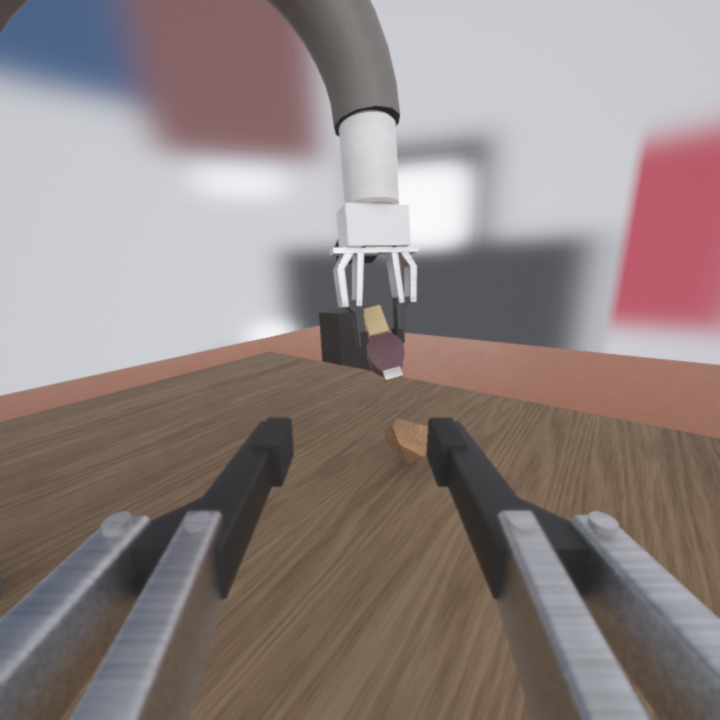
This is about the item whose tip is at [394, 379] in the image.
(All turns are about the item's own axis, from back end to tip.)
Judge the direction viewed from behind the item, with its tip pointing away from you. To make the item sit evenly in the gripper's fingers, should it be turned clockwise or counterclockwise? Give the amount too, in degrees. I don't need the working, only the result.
17° counterclockwise
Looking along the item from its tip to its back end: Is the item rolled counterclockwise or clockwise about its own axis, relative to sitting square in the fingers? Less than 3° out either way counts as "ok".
counterclockwise
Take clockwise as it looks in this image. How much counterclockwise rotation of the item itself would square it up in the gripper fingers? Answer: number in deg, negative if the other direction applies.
-17
